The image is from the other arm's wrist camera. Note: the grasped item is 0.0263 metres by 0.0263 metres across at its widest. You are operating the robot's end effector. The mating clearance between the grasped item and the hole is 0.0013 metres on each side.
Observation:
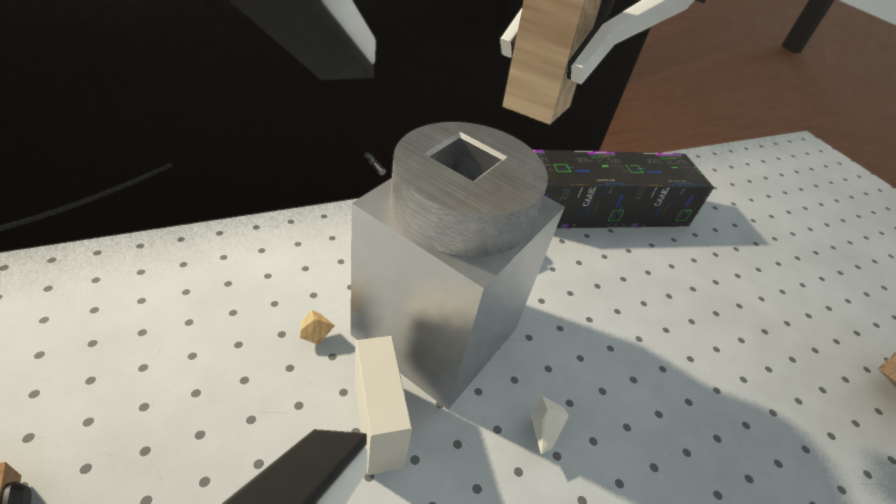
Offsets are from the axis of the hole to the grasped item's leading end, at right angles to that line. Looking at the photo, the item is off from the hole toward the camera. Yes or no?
No
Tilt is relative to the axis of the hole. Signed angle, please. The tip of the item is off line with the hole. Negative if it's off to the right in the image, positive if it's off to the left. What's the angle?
-2°
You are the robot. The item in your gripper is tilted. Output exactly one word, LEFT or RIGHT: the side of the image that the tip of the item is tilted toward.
RIGHT
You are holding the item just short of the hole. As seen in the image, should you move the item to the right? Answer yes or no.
No
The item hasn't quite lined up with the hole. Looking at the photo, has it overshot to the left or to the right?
It has overshot to the right.
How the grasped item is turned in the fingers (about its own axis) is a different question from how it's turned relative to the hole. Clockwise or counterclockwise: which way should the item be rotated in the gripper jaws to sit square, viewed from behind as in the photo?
Clockwise
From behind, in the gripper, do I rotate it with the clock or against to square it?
with
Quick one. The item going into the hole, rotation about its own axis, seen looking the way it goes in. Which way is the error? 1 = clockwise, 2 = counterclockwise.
2
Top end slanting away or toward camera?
away
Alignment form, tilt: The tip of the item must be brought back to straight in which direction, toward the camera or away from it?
The tip must be brought back 2° away from the camera.
